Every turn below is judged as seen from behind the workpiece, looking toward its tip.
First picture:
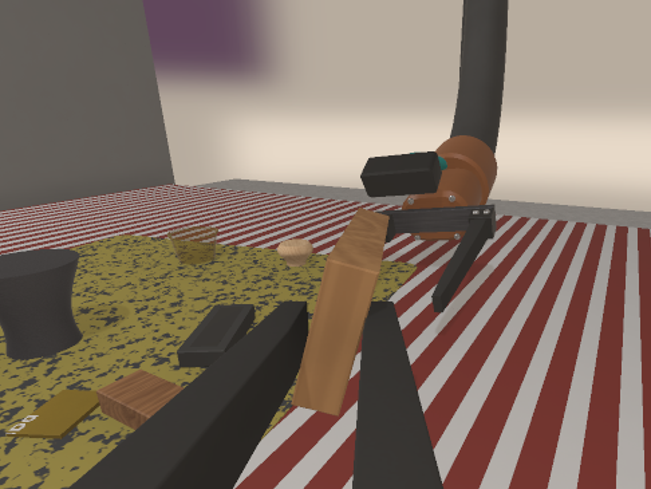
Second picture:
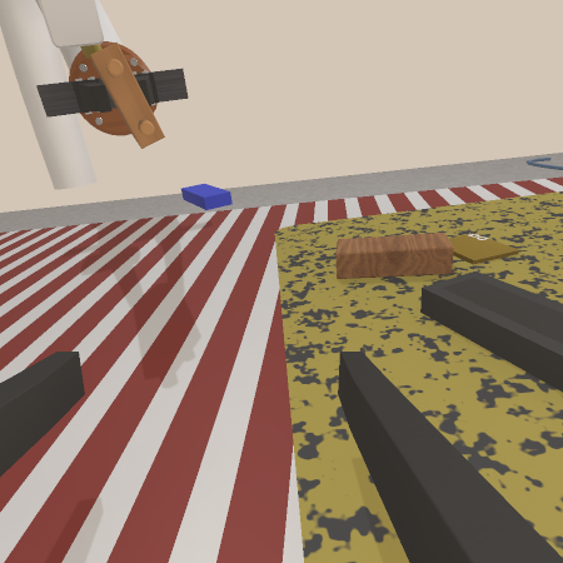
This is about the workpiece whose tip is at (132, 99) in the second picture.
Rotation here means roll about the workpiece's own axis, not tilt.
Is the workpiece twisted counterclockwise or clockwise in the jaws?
clockwise
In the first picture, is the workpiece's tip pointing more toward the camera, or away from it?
away
